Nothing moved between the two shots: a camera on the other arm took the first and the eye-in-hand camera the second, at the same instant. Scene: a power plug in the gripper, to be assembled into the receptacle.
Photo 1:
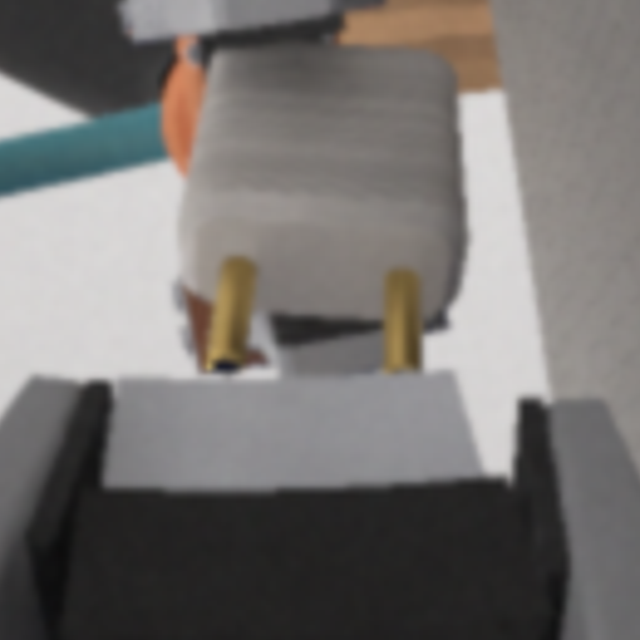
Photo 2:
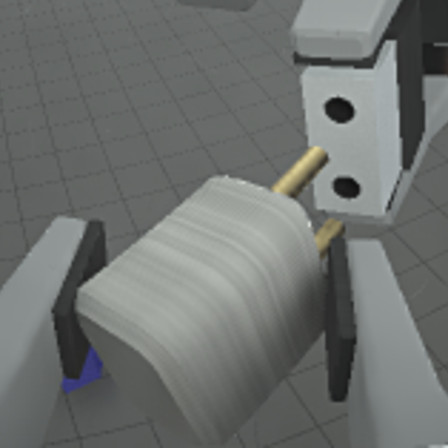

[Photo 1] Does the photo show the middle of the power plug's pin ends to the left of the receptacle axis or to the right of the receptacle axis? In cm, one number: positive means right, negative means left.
0.32
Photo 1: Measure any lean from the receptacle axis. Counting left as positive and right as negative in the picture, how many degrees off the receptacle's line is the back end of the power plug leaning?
-7°
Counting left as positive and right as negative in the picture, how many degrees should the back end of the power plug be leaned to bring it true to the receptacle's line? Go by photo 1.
7°
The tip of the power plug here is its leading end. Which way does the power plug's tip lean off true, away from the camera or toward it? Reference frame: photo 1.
Away
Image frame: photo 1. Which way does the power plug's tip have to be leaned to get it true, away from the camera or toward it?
Toward
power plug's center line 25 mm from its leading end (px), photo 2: (247, 280)
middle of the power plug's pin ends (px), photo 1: (314, 374)
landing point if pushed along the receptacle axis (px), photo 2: (344, 163)
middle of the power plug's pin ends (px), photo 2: (329, 191)
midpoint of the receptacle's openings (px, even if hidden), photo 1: (288, 428)
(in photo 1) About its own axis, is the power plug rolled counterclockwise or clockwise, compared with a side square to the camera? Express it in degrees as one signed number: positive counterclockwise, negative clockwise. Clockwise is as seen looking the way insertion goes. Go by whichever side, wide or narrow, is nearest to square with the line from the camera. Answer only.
0
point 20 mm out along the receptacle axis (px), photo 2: (308, 213)
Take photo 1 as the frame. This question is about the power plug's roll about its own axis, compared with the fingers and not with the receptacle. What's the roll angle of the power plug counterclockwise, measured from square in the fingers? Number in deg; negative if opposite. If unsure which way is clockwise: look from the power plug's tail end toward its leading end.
17
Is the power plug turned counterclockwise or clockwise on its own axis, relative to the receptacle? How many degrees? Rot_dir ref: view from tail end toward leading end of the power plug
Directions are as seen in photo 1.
3° counterclockwise
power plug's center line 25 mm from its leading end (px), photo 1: (324, 220)
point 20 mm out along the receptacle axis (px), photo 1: (280, 321)
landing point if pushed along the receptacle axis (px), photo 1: (320, 427)
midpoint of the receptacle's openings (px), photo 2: (343, 150)
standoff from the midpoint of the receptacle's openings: 0.93 cm
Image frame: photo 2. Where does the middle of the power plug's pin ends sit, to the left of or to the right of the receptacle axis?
right
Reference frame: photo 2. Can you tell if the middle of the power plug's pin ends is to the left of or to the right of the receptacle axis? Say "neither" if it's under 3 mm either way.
neither
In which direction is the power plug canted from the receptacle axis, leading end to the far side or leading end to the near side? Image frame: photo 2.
near side
